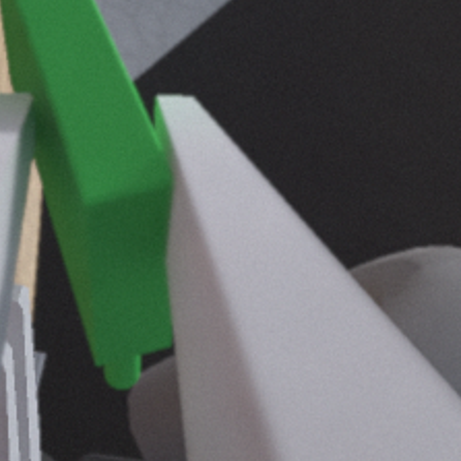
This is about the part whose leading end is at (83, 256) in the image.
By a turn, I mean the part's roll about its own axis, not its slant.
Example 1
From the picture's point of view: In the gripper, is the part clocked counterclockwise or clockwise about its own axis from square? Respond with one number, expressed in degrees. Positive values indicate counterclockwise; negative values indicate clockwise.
17
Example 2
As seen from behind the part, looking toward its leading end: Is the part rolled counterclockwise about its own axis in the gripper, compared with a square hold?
Yes
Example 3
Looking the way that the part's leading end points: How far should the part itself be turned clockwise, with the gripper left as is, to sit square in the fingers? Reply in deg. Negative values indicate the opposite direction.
17
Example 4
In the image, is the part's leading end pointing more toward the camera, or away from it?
Away
